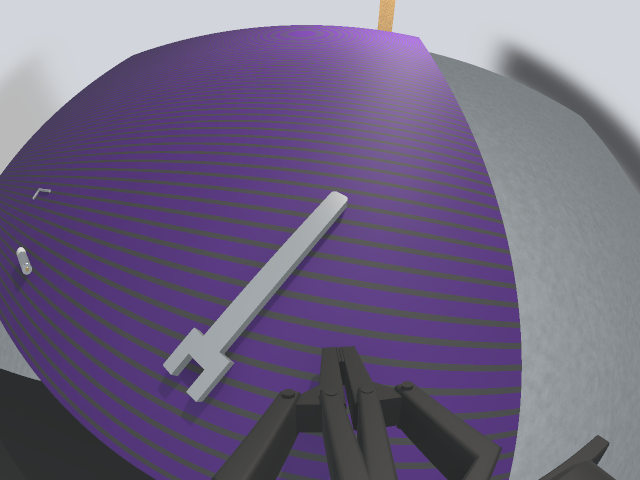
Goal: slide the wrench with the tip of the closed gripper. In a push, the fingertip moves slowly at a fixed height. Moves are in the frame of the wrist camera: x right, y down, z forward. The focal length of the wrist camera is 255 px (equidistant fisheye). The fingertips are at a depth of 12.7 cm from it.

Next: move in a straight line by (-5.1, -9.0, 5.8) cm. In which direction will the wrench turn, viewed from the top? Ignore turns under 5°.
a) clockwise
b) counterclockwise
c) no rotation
b
